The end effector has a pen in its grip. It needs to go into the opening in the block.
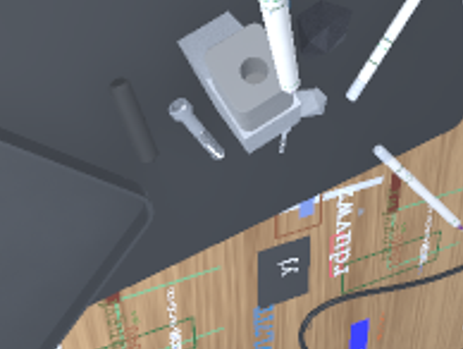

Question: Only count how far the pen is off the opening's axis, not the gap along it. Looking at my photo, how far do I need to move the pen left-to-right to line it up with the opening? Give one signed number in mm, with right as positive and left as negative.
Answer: -15.2 mm
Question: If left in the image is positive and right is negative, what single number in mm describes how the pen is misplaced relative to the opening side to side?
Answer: -15.2 mm
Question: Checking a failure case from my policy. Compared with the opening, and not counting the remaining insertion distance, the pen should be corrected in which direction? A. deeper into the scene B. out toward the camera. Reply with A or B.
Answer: A
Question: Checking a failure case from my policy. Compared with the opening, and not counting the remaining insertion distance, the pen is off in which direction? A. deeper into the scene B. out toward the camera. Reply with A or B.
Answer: B
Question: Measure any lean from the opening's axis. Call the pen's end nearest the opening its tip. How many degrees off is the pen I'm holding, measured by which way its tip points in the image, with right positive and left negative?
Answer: 4°
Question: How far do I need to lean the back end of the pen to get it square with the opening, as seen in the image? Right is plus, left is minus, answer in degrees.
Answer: 4°
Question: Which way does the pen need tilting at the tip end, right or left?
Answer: Left
